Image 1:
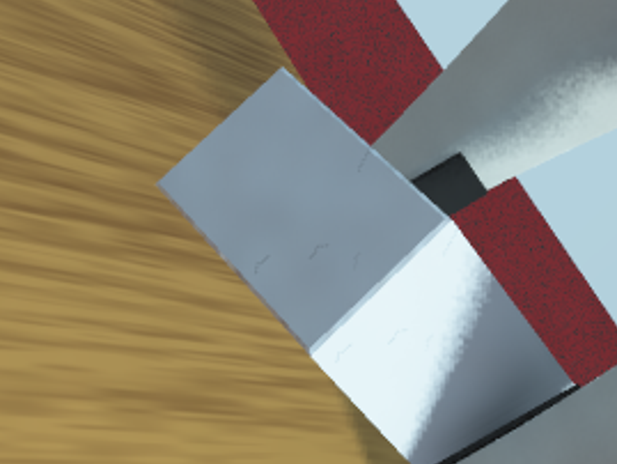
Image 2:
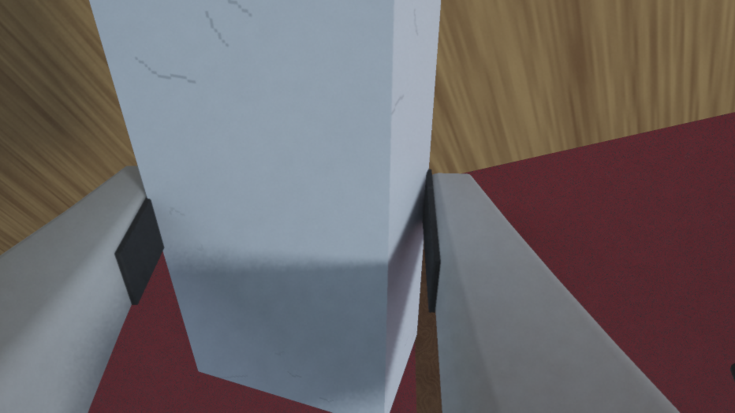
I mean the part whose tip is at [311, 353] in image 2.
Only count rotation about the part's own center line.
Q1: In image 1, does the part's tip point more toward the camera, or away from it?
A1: Toward
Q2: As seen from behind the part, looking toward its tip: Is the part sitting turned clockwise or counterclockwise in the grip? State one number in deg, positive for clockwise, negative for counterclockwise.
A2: 17
